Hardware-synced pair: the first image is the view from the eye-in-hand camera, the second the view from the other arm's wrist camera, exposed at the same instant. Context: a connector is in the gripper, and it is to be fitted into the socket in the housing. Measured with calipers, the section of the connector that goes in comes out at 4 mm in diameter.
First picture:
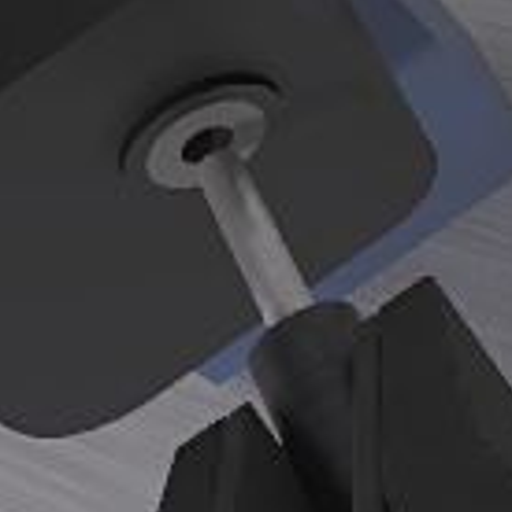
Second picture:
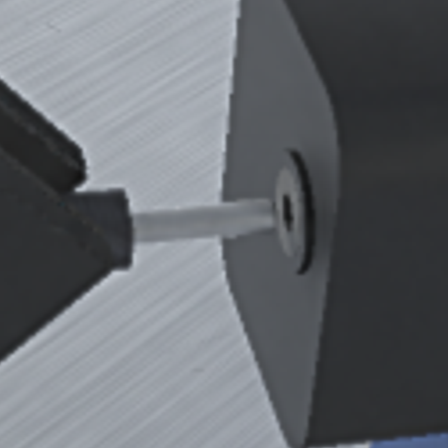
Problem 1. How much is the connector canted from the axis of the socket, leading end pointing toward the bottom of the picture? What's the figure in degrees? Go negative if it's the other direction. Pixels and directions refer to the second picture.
-0.5

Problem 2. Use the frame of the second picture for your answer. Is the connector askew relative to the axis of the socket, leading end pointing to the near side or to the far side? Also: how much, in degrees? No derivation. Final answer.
0.0°

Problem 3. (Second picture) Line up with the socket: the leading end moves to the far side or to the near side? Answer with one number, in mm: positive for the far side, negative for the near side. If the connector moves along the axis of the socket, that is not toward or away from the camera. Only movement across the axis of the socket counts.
0
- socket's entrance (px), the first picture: (206, 144)
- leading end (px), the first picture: (215, 159)
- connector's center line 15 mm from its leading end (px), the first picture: (287, 308)
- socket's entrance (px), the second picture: (288, 212)
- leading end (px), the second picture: (274, 214)
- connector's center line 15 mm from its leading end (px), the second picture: (150, 226)
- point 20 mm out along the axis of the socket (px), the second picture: (122, 226)
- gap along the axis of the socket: 2 mm
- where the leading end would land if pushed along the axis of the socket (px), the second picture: (288, 213)
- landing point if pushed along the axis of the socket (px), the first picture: (208, 144)
